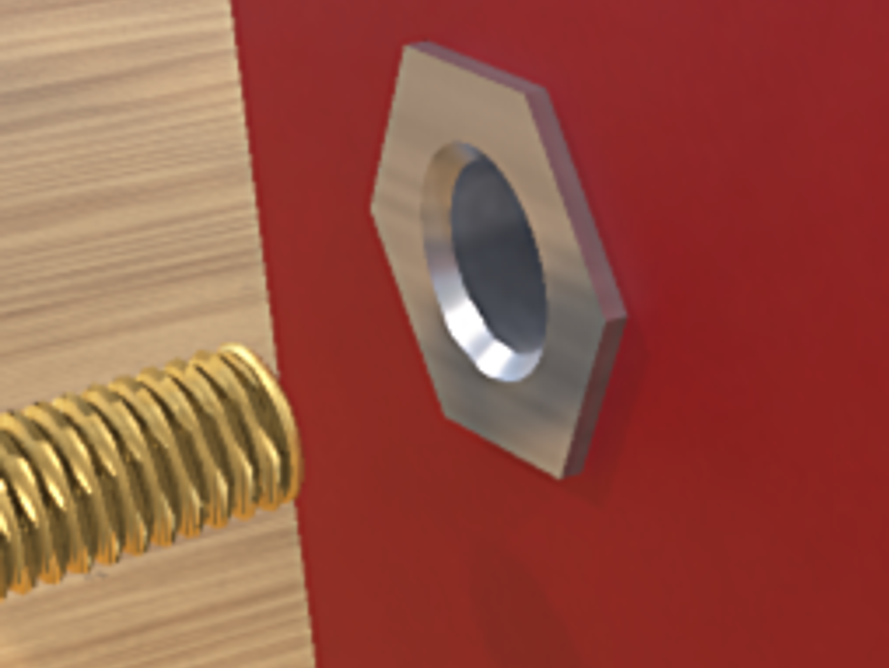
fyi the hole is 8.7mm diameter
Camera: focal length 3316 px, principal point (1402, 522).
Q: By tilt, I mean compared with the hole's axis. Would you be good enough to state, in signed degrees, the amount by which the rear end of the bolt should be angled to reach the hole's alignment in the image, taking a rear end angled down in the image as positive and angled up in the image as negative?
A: -3.3°
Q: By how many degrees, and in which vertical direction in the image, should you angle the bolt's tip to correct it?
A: 3.3° down
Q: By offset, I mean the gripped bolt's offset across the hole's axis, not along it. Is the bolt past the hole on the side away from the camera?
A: Yes
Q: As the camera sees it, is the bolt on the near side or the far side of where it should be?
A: the far side
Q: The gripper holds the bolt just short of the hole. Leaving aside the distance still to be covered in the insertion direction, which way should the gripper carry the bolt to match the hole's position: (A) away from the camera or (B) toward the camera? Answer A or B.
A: B
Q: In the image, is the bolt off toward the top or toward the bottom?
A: Bottom
